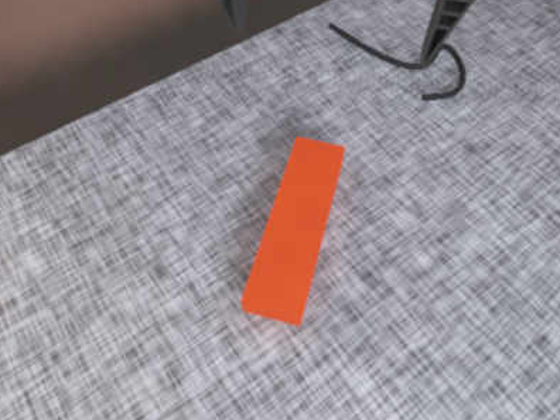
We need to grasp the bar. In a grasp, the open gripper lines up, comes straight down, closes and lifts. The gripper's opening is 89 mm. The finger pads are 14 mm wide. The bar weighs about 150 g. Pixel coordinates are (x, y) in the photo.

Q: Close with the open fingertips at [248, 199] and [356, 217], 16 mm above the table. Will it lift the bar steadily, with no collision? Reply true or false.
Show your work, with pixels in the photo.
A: Way in: clear.
The fingers overlap it by 9 mm from their tips.
Width at the pads: 44 mm
Once gripped, the pads press on it about 5° from head-on.
Weight: about 150 g
Center of mass: [298, 223], 12 mm horizontally from the middle of where it's gripped
The pads can hold that.
Answer: true
